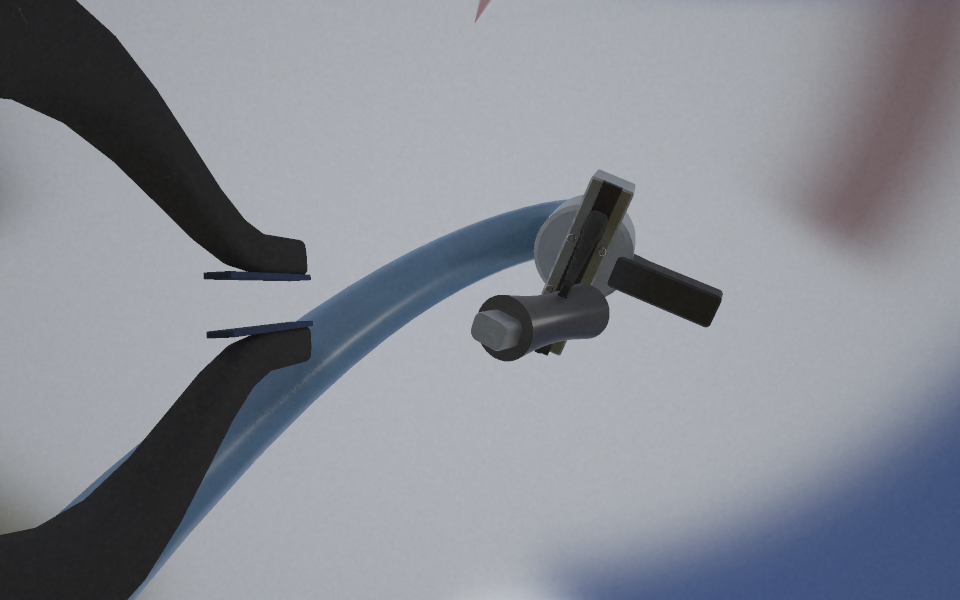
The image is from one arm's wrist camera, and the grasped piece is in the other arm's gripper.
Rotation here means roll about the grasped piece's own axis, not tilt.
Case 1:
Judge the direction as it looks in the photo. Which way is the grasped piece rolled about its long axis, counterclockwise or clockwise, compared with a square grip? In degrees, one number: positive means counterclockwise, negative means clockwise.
+6
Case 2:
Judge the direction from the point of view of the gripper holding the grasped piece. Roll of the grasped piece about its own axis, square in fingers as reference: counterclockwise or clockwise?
Clockwise
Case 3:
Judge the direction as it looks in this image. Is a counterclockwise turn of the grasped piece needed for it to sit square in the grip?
No
